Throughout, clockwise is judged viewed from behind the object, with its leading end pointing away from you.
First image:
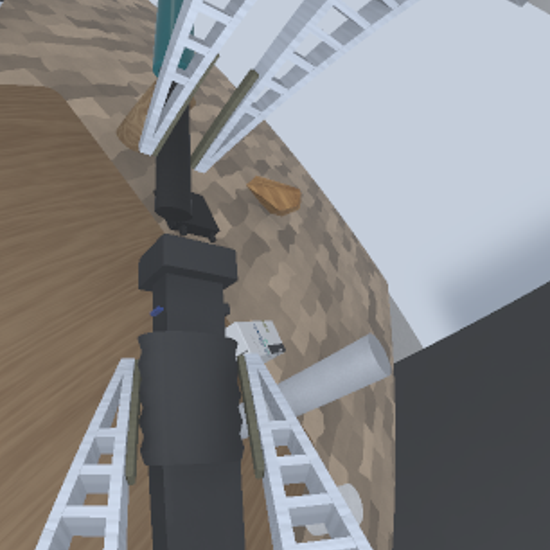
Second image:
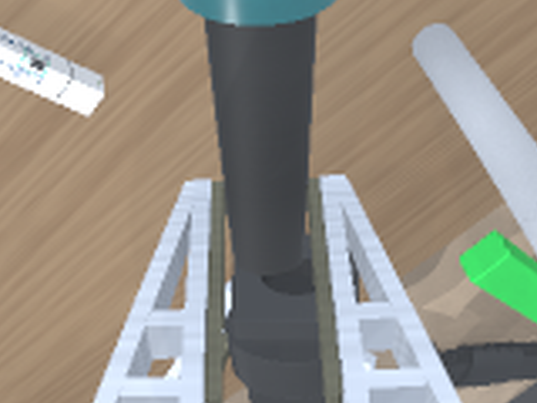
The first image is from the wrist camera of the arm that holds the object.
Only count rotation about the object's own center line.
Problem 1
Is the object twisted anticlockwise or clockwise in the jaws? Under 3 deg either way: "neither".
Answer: clockwise
